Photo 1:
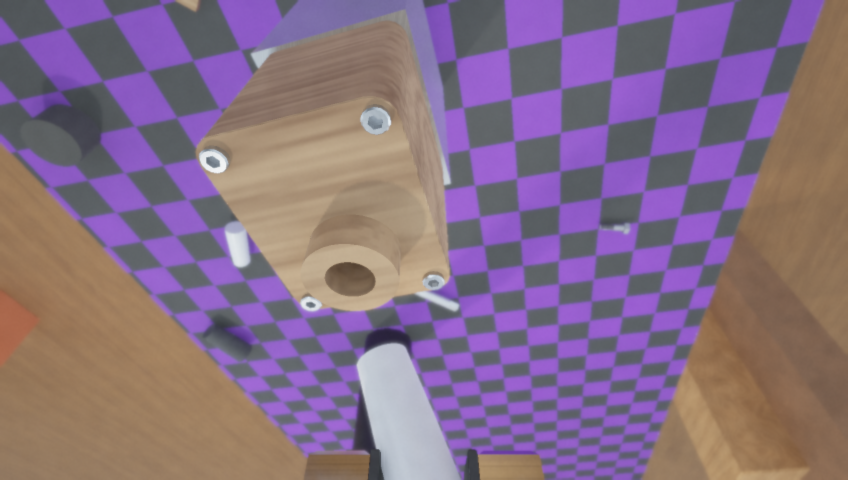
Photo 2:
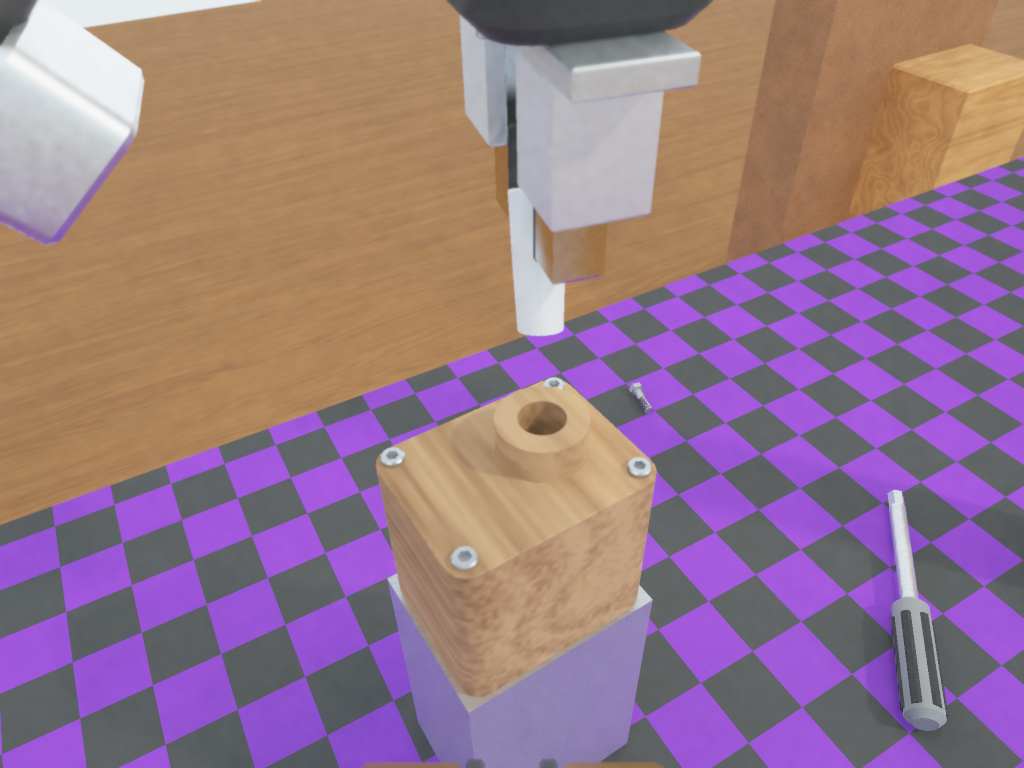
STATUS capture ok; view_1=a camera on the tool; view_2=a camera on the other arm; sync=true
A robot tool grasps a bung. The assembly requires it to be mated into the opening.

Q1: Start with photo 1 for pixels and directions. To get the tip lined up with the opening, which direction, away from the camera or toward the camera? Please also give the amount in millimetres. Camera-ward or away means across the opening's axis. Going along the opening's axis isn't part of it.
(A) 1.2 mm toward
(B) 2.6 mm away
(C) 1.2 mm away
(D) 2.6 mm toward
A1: A
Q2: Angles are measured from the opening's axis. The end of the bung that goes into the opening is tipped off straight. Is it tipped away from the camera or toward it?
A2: toward
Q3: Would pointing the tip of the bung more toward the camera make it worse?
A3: Yes
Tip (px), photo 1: (382, 358)
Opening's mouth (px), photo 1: (350, 280)
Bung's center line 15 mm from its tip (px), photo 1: (401, 418)
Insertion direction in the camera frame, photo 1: [0.00, -0.67, 0.74]
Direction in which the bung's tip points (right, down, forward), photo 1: [-0.35, -0.69, 0.63]
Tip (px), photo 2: (540, 329)
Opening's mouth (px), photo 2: (542, 417)
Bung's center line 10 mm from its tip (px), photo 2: (539, 293)
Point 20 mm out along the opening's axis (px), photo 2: (542, 362)
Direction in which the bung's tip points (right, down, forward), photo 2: [0.04, 0.94, 0.34]
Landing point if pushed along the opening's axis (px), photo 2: (540, 392)
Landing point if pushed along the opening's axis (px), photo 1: (388, 287)
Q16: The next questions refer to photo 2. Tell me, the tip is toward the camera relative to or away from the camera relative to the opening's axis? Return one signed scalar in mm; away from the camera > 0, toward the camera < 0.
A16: 10.6
